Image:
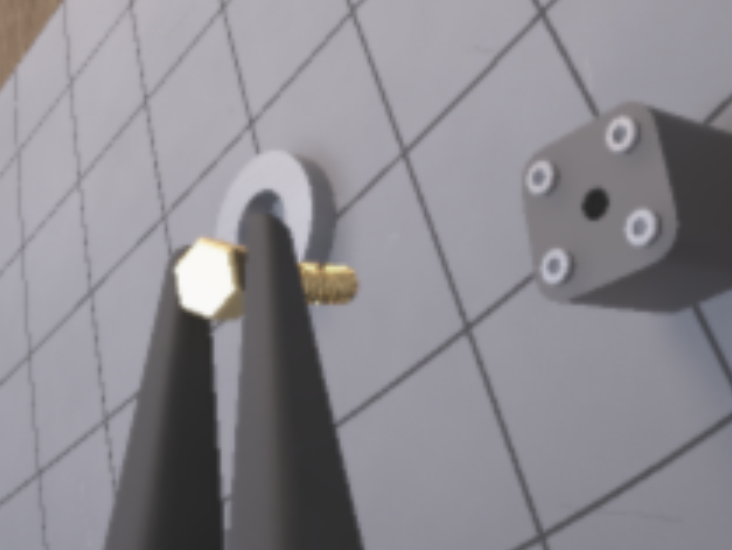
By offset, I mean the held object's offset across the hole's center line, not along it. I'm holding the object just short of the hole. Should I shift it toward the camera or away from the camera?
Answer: I should shift it away from the camera.

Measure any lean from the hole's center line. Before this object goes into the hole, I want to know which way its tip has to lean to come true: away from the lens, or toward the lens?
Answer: Toward the lens

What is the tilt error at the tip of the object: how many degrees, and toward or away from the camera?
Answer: 18° away from the camera

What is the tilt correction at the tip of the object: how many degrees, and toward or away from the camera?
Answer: 18° toward the camera

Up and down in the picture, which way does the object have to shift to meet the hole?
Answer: Up

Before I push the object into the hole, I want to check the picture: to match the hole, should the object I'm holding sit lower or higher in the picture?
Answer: higher

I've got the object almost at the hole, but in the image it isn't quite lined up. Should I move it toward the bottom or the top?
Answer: top

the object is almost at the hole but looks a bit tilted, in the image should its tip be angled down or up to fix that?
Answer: its tip should be angled down.

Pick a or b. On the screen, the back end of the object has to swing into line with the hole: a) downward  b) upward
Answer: b

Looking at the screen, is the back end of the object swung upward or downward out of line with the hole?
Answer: downward
